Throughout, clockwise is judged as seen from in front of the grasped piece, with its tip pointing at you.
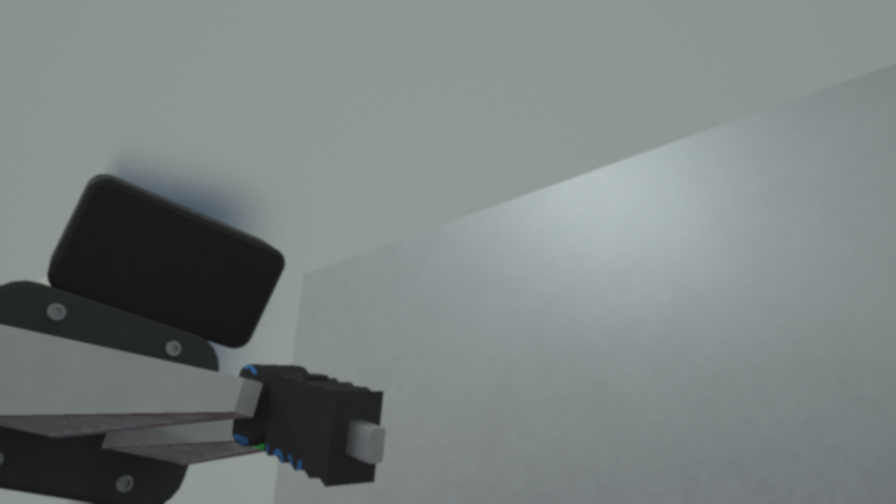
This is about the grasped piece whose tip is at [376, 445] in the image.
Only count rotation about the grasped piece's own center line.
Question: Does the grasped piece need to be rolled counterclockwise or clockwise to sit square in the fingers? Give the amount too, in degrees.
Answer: Clockwise, 15°

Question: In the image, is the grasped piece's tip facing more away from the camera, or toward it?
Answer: Toward

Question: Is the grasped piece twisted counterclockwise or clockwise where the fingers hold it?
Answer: Counterclockwise
